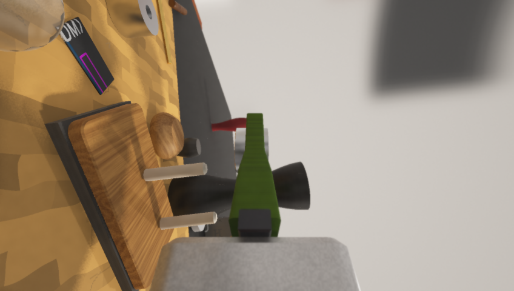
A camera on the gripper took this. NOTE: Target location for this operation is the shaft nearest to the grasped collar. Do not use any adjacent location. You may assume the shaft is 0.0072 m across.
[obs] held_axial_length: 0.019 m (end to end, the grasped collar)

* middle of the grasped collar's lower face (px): [236, 150]
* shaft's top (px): [206, 168]
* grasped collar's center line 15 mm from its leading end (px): [261, 150]
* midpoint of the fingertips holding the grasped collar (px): [254, 142]
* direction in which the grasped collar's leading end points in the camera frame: [-1.00, 0.00, 0.00]
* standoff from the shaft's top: 18.3 mm
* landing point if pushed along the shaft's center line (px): [206, 153]
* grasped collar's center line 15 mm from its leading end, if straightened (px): [260, 147]
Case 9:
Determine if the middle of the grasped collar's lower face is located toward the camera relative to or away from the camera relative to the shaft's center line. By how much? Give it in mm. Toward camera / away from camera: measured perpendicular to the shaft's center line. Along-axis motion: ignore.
Hard to tell from this view: somewhere between 2.0 mm toward and 9.0 mm away. A closer look or another angle would help.
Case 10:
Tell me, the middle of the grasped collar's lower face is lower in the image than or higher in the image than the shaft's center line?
higher
